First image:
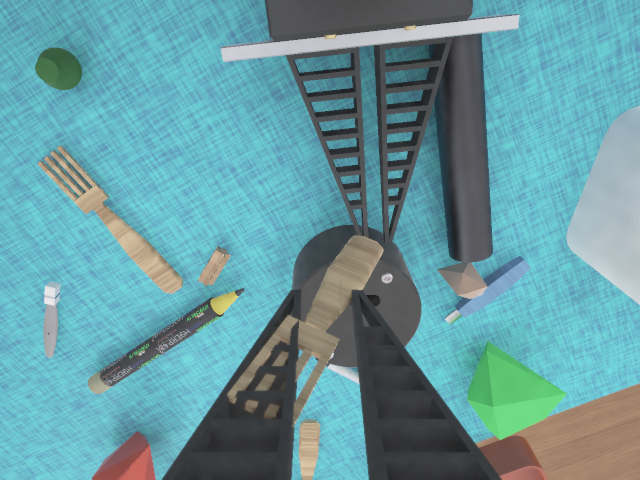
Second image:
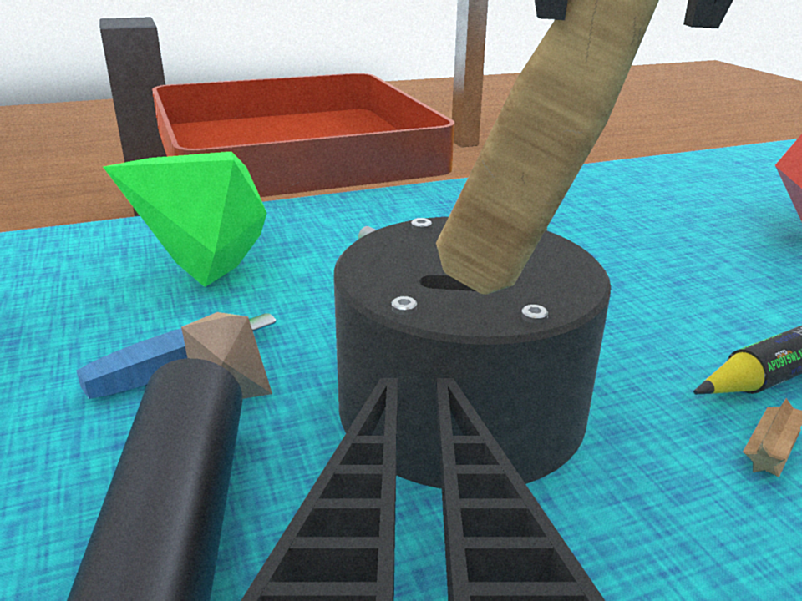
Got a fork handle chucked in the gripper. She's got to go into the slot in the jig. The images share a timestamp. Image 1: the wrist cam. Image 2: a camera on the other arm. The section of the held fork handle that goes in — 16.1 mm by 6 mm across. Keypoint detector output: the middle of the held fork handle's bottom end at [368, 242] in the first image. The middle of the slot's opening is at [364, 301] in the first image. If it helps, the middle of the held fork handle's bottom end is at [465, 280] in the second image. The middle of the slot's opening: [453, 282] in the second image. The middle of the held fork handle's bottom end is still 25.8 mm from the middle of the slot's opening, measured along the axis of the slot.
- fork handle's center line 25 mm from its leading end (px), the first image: [353, 265]
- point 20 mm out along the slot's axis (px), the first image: [369, 321]
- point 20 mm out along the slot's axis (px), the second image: [457, 211]
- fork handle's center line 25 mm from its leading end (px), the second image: [529, 159]
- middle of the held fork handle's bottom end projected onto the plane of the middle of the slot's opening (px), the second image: [458, 393]
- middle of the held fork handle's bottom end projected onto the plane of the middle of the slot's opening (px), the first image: [362, 221]
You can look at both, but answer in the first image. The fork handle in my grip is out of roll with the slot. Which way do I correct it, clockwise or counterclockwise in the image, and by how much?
Counterclockwise, by 15.3°.
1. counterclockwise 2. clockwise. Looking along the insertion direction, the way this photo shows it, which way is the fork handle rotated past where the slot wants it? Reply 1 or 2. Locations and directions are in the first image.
2
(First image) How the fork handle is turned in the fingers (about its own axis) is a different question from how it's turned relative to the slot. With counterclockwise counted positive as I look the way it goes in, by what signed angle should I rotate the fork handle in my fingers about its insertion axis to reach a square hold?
15.2°
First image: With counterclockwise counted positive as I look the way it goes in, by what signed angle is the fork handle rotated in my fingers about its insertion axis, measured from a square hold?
-15.2°
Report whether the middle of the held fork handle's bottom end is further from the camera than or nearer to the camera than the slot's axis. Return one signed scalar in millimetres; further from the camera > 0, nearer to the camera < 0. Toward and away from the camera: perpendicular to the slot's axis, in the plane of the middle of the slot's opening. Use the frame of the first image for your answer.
-47.5
